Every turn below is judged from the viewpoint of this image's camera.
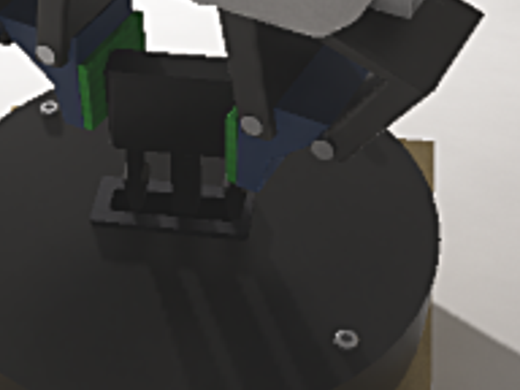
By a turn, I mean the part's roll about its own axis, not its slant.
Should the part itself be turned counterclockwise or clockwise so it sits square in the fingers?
Clockwise
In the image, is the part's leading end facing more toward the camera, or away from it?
Away
